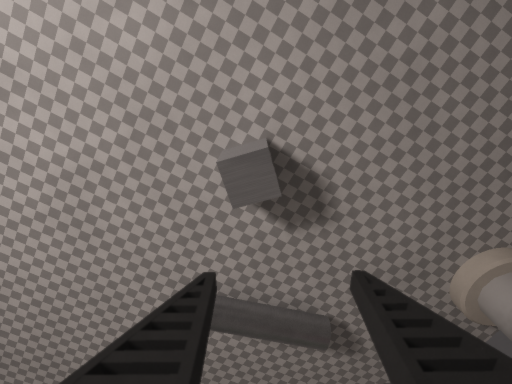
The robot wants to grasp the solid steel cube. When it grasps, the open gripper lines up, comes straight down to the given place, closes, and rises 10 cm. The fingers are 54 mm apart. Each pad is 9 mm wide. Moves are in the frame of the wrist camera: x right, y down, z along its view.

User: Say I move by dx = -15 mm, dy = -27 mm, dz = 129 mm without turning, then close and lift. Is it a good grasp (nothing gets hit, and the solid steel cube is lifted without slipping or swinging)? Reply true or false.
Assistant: false
